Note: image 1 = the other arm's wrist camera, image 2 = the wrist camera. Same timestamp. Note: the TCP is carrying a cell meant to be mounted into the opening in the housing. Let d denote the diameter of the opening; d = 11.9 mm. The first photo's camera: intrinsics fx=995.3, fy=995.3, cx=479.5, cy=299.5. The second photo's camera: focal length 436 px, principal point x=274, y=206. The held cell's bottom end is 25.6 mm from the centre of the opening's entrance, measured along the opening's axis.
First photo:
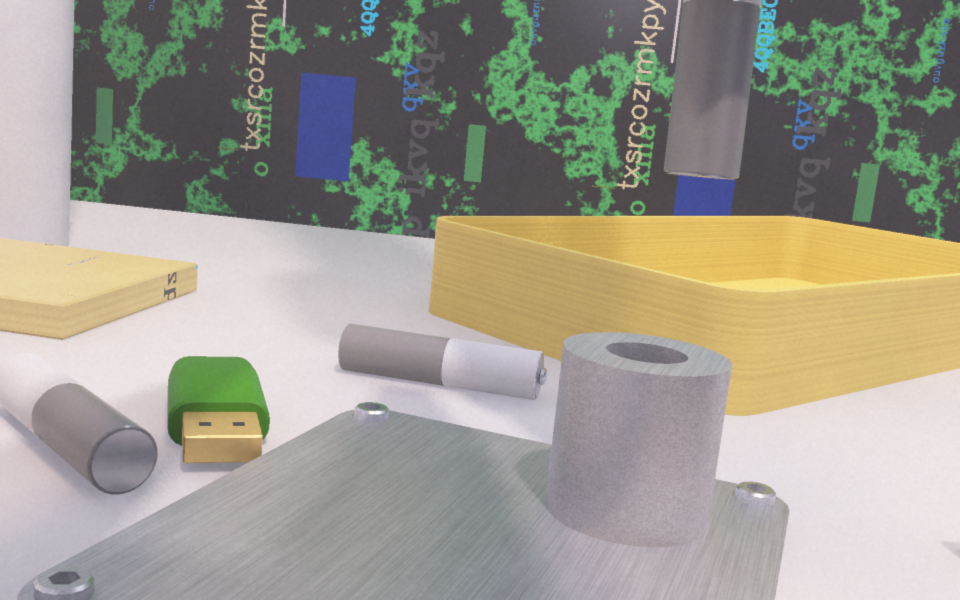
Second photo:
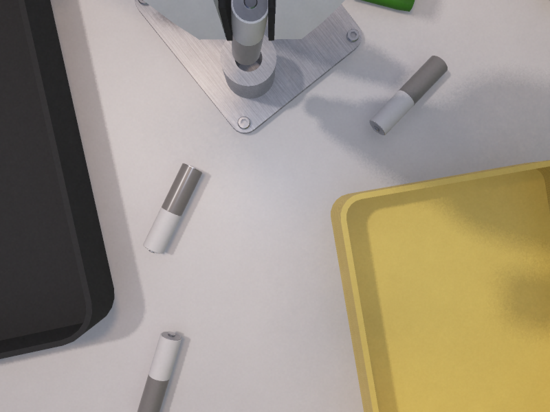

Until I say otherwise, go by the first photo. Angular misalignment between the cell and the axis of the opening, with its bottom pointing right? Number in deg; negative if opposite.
1
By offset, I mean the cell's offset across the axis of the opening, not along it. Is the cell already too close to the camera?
No
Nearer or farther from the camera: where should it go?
nearer
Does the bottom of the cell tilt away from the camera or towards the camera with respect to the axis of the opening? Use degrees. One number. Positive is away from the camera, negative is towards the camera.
-4
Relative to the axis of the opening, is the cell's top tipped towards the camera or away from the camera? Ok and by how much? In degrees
4 degrees away
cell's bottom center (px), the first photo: x=700, y=176
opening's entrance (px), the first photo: x=646, y=352
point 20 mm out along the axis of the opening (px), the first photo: x=664, y=214
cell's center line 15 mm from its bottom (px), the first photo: x=713, y=68
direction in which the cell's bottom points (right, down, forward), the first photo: [-0.09, 0.99, 0.12]
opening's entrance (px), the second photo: x=248, y=57
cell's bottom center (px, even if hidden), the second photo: x=246, y=51
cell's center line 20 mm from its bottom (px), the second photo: x=247, y=33
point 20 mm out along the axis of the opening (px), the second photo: x=246, y=41
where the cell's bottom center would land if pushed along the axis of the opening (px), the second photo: x=248, y=71
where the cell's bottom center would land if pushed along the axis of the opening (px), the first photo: x=676, y=351
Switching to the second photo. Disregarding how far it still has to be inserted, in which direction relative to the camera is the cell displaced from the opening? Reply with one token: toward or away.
toward
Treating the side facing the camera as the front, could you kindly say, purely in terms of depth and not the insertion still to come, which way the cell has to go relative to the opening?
Toward the back
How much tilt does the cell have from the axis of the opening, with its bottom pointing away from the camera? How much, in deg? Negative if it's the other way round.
3
